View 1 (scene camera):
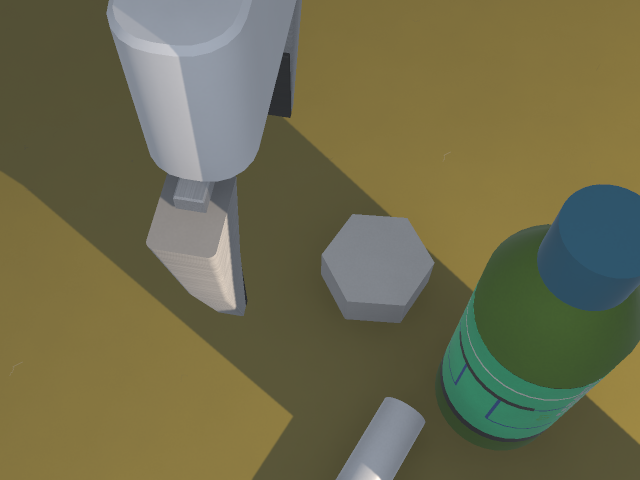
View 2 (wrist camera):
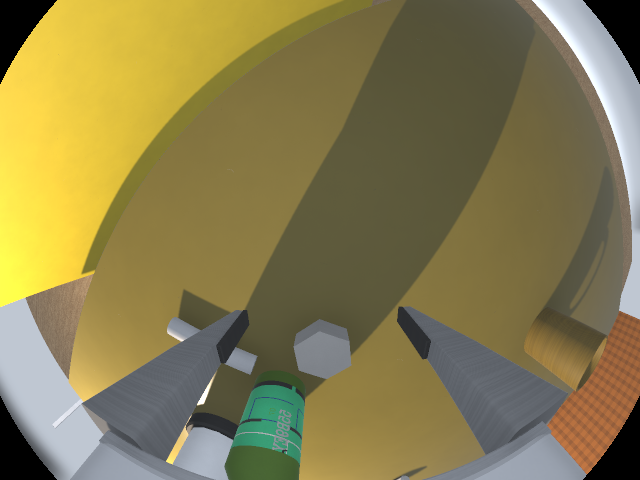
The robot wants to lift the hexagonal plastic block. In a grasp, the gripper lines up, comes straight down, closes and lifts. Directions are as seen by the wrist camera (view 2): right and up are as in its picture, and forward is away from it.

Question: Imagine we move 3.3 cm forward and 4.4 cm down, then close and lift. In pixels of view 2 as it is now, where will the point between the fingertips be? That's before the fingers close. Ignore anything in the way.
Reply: [322, 356]

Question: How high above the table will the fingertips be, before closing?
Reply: 2.4 cm

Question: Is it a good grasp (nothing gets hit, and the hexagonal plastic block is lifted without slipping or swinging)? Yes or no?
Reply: No

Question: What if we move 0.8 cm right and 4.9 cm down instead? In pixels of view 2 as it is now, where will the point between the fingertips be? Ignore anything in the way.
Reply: [336, 387]

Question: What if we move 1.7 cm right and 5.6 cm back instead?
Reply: [378, 374]

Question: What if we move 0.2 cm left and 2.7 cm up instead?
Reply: [319, 270]

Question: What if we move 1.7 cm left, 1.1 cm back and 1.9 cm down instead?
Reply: [291, 357]

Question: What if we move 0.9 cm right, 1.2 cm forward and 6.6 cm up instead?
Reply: [337, 200]

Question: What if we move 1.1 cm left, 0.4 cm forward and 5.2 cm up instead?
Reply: [302, 224]

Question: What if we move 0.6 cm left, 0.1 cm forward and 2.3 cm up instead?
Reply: [312, 277]
